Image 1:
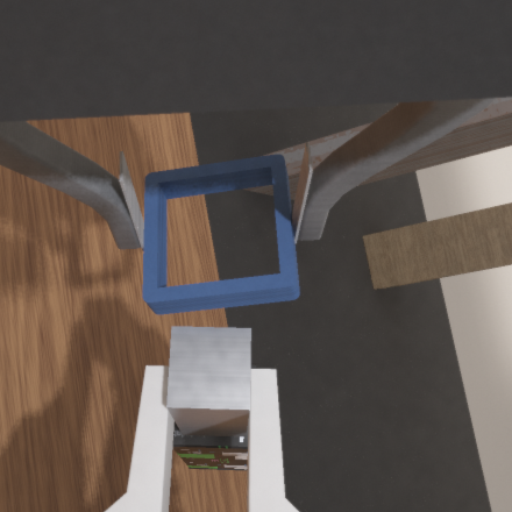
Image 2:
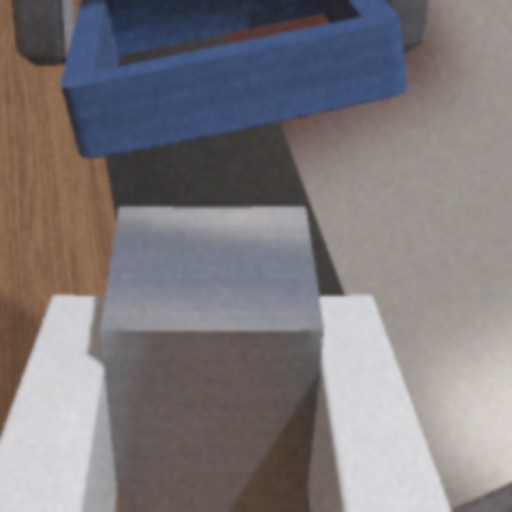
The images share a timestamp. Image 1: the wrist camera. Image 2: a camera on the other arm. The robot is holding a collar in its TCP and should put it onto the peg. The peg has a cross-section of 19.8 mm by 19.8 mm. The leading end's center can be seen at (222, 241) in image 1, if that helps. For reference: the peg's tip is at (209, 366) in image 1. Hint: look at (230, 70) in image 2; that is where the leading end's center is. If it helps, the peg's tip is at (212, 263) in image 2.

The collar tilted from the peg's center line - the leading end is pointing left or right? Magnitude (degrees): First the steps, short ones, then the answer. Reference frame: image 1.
Leading end at (222, 241)
10 mm back along its center line: (214, 222)
If it were straight, that would be at (222, 225)
The difference has a component of 7.4 px left
At about 4.19 px/mm, that's 7.4 / 4.19 = 1.8 mm
Its tail end leans asin(1.8 / 10) = 10° that way, so its leading end points right
=> 10° right
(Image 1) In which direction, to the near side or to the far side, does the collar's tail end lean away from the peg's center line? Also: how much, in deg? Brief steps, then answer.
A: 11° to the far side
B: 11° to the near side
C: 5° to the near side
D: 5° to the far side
Leading end at (222, 241)
10 mm back along its center line: (214, 222)
If it were straight, that would be at (222, 225)
The difference has a component of 3.6 px to the far side
At about 3.83 px/mm, that's 3.6 / 3.83 = 0.9 mm
Its tail end leans asin(0.9 / 10) = 5° that way, so its leading end points to the near side
=> D
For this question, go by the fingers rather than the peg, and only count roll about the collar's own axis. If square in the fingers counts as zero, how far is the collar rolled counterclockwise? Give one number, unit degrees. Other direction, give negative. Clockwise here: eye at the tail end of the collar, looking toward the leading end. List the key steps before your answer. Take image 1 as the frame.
Across its leading end, its midline runs from (153, 250) to (294, 232)
Square in the fingers, that would run from (153, 250) to (293, 231)
So it's rolled about 0°
=> 0
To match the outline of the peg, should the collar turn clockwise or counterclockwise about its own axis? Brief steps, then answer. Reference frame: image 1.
Across its leading end, its midline runs from (153, 250) to (294, 232)
Matched to the peg, that would run from (153, 245) to (294, 237)
So it's rolled about 5° counterclockwise
=> clockwise
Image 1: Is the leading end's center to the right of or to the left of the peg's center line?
right
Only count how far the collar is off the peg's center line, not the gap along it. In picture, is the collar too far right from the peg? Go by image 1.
Yes
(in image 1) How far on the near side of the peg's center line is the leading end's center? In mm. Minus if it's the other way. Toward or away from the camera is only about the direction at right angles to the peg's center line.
-30.0
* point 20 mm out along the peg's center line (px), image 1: (206, 347)
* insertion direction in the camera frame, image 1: [0.02, 0.39, 0.92]
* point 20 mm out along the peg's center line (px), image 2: (212, 79)
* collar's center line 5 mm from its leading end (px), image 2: (223, 32)
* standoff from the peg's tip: 6.5 mm
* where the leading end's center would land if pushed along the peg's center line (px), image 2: (230, 116)
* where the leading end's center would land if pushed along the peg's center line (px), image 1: (223, 250)
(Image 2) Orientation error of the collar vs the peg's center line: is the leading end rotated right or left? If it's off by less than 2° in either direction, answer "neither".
right
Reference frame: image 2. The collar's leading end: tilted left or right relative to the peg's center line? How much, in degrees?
11° right
